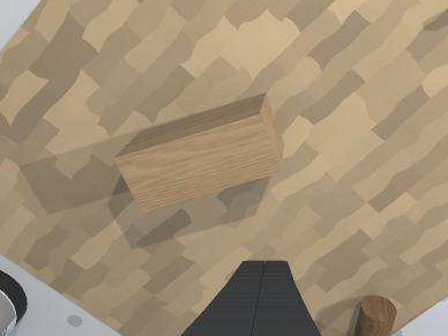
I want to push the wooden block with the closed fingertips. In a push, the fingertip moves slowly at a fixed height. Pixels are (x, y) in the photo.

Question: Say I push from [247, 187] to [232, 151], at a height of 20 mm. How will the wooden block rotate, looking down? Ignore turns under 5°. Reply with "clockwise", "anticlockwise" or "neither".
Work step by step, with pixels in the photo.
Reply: In the photo, it goes mostly up.
The center of mass is at [206, 150].
The push's line passes right of the center of mass.
Pushing up, right of the center of mass, turns it counterclockwise.
Answer: anticlockwise
